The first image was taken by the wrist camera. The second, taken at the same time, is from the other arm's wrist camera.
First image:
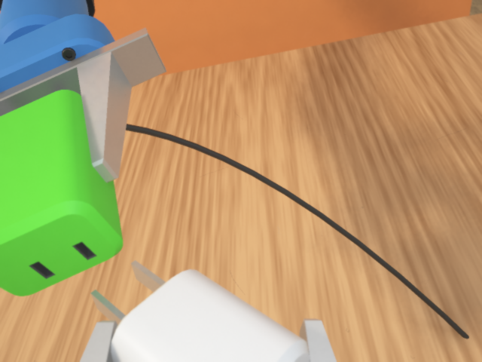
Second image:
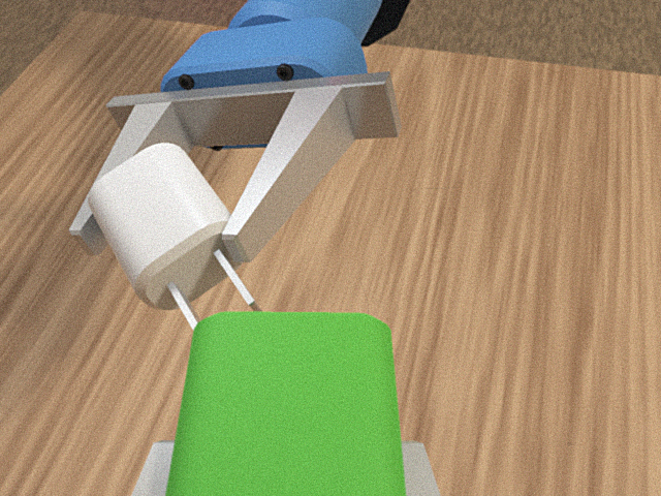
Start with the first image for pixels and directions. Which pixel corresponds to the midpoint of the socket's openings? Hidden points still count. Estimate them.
(63, 260)

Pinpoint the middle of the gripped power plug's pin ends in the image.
(115, 283)

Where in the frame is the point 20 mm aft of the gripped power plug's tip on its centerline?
(163, 322)

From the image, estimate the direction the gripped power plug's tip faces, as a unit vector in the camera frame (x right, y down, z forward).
[-0.75, -0.32, 0.58]

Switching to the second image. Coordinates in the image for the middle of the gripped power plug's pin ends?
(232, 327)

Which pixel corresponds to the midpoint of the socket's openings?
(282, 354)

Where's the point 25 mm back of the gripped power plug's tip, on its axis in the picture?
(185, 252)

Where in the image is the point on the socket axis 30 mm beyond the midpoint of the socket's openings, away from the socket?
(288, 241)

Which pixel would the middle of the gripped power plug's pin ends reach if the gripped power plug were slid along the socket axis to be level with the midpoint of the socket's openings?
(228, 368)

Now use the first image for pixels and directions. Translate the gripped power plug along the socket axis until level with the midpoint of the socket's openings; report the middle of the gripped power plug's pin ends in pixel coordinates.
(112, 254)

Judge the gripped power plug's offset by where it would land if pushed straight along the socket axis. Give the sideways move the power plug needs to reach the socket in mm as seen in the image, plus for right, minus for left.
-12.8 mm

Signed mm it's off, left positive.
-12.8 mm

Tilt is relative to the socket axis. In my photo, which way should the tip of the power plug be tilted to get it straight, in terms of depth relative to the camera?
Toward the camera

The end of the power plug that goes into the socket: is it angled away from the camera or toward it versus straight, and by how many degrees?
Away from the camera, 17°

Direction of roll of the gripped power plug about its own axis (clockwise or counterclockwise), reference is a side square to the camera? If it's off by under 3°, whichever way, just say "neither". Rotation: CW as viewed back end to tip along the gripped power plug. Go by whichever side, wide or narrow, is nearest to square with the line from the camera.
Clockwise

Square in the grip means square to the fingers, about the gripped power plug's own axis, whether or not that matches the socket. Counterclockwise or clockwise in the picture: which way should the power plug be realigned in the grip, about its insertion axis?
clockwise

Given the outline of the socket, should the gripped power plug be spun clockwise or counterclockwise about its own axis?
Counterclockwise

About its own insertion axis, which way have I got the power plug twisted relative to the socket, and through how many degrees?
Clockwise, through 17 degrees.

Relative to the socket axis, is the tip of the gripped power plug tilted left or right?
Left

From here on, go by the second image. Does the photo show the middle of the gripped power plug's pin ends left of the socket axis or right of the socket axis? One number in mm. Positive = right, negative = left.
-10.7

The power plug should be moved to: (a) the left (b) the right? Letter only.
b

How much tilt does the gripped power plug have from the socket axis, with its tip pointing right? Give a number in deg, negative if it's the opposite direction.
+33

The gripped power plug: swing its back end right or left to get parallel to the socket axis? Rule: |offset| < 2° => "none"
Right
